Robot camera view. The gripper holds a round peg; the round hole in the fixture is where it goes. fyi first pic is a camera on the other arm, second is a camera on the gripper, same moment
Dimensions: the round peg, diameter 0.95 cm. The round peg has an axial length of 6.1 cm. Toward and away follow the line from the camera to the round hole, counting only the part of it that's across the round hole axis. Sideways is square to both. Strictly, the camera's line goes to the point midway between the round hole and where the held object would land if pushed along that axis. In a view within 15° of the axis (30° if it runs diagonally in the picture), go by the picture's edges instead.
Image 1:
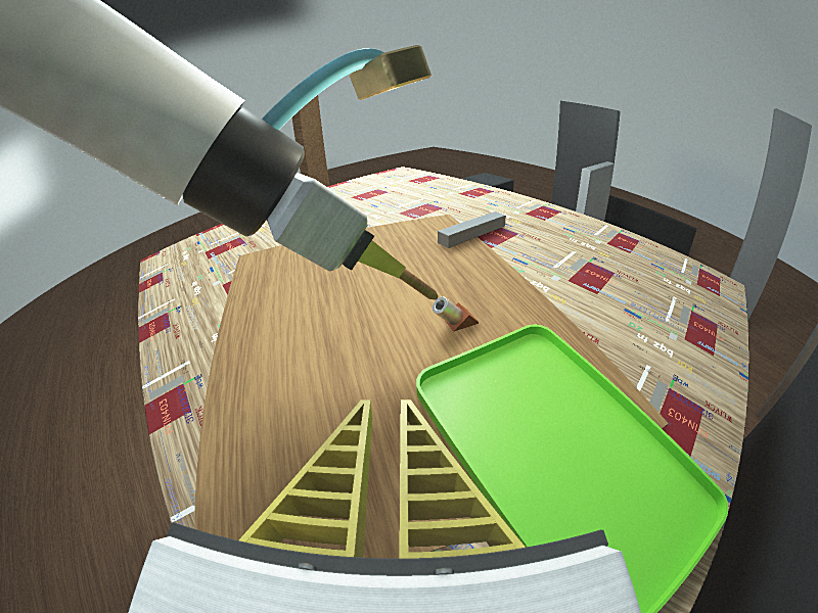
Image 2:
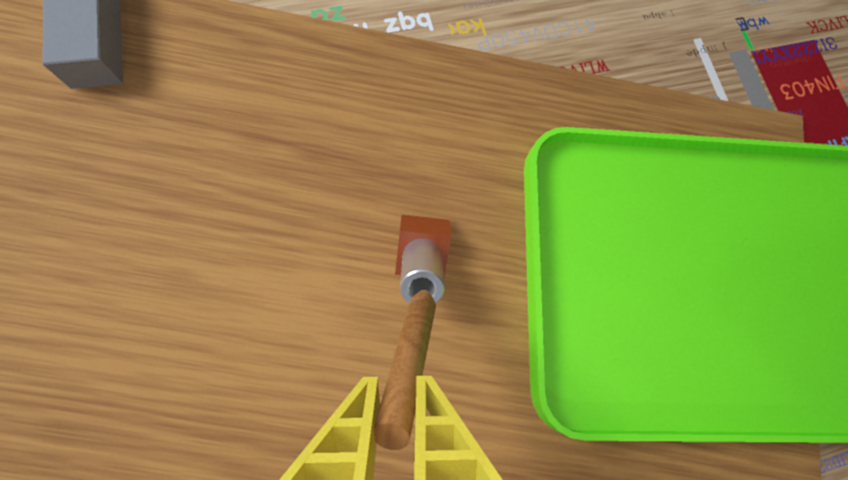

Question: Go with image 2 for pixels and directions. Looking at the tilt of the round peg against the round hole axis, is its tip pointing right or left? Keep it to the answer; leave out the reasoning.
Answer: right
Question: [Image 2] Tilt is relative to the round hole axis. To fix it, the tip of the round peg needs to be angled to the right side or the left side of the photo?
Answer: It needs to be angled to the left side.
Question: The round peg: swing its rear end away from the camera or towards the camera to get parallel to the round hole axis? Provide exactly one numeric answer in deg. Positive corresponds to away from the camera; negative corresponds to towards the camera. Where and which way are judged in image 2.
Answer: -1
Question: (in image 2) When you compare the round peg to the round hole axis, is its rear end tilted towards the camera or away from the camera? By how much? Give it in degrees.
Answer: away, 1°
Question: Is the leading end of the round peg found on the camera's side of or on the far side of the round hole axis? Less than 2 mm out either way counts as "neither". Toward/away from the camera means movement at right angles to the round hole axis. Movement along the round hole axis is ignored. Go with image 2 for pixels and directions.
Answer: camera's side
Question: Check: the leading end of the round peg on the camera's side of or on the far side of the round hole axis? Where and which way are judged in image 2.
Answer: camera's side
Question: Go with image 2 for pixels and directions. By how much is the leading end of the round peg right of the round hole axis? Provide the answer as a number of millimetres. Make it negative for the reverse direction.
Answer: +1.1
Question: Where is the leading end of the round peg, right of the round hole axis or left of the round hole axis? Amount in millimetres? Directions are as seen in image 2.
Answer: right, 1.1 mm
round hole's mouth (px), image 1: (439, 305)
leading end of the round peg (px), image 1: (436, 297)
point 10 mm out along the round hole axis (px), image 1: (432, 300)
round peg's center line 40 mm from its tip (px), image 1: (403, 273)
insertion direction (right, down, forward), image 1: [0.66, 0.43, 0.62]
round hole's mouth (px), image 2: (422, 289)
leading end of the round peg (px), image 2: (424, 295)
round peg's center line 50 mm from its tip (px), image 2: (399, 401)
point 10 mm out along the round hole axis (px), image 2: (421, 304)
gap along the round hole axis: 9.5 mm
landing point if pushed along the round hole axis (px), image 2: (424, 281)
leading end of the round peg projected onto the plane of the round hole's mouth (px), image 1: (442, 302)
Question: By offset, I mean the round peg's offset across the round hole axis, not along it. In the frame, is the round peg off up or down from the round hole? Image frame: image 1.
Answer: up
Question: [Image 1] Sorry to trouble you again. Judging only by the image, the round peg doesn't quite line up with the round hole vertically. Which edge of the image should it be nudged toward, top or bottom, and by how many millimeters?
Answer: Bottom, 3.6 mm
